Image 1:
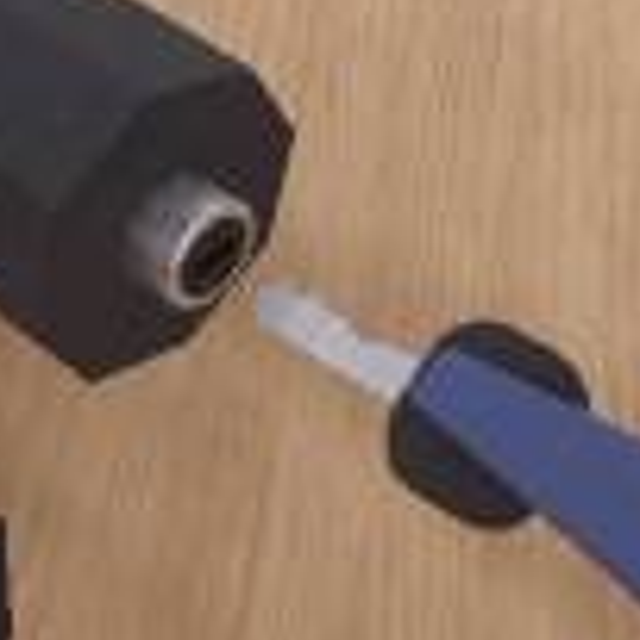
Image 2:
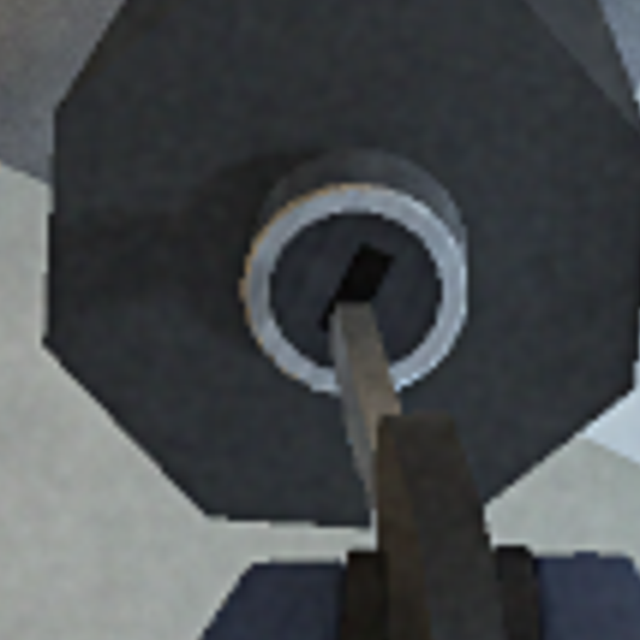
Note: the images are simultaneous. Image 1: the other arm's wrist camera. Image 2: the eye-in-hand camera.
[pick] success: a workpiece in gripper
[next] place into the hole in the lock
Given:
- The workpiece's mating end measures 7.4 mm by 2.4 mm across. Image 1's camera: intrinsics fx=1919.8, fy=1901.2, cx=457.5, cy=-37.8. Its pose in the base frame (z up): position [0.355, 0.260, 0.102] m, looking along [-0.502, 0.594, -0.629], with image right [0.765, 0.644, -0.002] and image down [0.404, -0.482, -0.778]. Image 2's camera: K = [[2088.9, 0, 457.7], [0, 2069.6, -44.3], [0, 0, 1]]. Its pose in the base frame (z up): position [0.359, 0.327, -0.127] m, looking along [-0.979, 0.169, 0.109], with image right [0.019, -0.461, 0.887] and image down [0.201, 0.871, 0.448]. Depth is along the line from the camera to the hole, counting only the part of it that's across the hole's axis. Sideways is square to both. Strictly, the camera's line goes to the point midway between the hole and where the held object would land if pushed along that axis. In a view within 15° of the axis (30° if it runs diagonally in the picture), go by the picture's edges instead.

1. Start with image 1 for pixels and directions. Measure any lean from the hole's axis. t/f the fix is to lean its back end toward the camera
false
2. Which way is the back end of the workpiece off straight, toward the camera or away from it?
Toward the camera, by 8°.
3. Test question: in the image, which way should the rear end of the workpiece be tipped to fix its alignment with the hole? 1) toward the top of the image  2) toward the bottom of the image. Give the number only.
2
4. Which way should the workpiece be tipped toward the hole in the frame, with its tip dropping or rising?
rising
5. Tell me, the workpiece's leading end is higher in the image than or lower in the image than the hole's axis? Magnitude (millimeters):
0.6 mm lower
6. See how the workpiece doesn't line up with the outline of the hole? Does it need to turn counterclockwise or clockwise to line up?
clockwise
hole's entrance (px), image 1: (213,257)
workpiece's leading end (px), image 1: (262,295)
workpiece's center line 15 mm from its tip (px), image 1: (337,338)
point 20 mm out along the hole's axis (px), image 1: (314,325)
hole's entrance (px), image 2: (355,292)
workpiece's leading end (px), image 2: (349,335)
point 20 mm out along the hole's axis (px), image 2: (347,398)
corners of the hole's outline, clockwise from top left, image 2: (361,241), (395,257), (349,342), (316,327)
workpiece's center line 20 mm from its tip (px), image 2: (384,469)
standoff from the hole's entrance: 10.2 mm
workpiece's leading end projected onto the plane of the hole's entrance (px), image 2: (353,285)
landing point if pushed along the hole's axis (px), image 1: (211,260)
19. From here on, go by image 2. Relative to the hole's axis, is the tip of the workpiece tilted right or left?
left
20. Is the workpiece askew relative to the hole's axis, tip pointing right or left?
left
